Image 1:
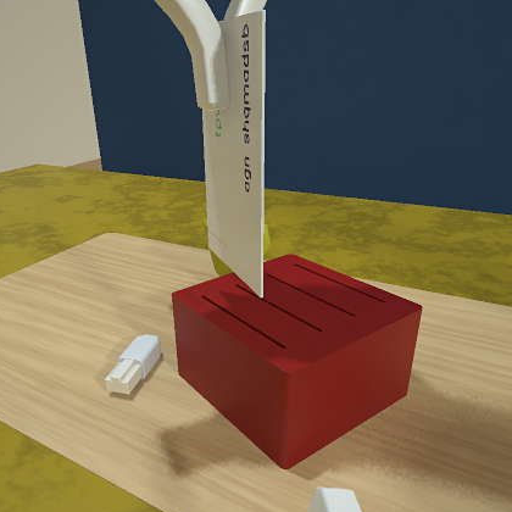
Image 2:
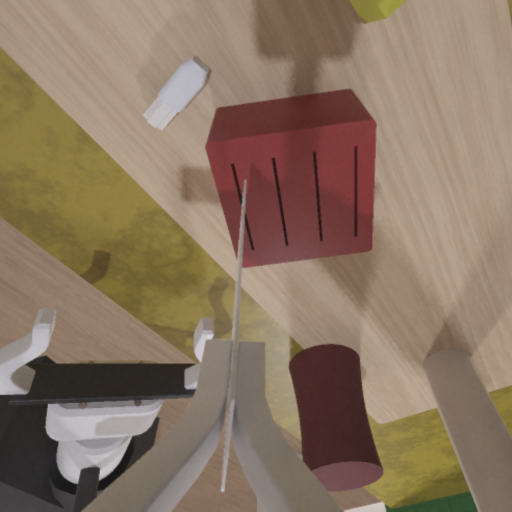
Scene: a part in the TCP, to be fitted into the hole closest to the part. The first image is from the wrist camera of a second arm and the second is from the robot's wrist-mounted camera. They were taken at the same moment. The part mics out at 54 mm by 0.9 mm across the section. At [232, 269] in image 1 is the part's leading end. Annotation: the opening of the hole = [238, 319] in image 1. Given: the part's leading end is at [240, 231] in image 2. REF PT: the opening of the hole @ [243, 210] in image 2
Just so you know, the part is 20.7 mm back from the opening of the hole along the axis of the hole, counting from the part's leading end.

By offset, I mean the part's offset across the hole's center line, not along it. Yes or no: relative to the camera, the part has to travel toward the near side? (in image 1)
Yes

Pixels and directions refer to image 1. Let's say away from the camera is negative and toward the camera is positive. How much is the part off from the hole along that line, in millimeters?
-3.2 mm

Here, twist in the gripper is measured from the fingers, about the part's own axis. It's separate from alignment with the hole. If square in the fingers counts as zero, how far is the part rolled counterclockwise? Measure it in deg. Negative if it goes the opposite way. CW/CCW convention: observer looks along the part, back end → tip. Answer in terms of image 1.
0

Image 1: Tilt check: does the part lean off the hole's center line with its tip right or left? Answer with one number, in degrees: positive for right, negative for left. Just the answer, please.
0

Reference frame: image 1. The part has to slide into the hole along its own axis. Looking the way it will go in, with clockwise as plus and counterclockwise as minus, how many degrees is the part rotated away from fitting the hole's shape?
+15°

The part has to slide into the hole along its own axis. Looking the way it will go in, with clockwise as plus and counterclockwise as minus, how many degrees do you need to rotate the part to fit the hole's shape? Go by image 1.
-15°
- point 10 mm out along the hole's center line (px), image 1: [238, 297]
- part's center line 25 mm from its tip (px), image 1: [231, 208]
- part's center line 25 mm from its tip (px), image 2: [238, 271]
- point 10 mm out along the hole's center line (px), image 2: [242, 223]
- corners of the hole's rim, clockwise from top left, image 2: [231, 165], [234, 164], [254, 249], [251, 249]
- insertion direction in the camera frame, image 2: [-0.06, -0.58, 0.82]
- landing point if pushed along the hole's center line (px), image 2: [242, 204]
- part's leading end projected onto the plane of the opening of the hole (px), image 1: [233, 315]

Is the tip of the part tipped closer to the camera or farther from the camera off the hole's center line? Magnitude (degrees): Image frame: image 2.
0°
